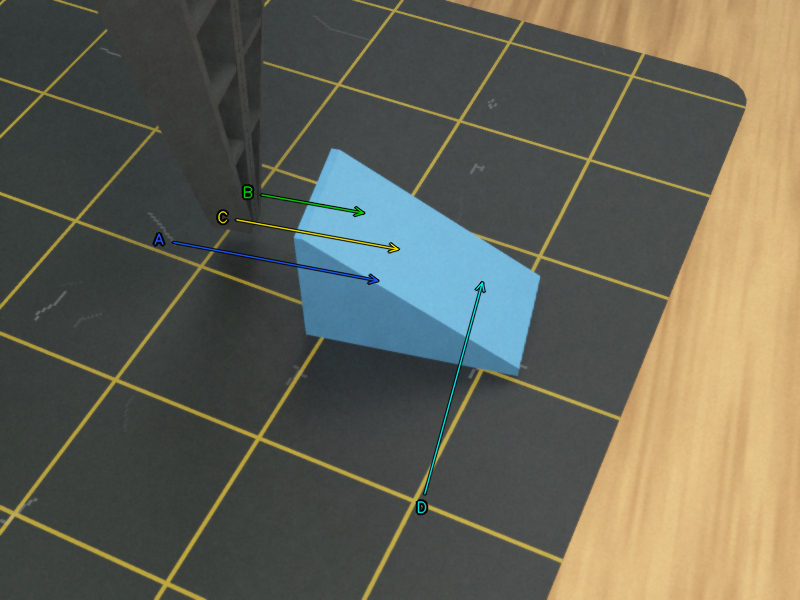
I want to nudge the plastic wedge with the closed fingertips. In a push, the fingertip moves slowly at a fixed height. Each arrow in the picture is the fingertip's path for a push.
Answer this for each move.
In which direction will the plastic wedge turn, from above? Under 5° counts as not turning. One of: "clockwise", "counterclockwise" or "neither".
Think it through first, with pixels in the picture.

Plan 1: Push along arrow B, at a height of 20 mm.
Center of mass: (395, 271)
Path: (261, 194) to (363, 212)
Looking along the push, its line passes 10 mm left of the center of mass.
Pushing on the left turns it clockwise.
Answer: clockwise
